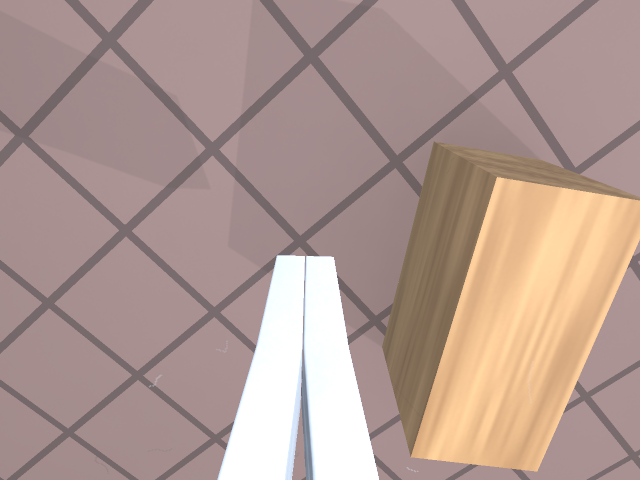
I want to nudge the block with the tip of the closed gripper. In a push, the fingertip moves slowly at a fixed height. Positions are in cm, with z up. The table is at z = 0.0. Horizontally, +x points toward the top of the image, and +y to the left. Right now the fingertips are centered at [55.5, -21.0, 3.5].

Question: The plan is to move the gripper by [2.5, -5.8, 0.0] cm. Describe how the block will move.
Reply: It slides, and turns clockwise by about 40° (seen from above).

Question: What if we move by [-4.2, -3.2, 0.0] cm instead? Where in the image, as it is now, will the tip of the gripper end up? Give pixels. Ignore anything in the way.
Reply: [425, 427]

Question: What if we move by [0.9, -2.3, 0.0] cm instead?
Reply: [404, 253]
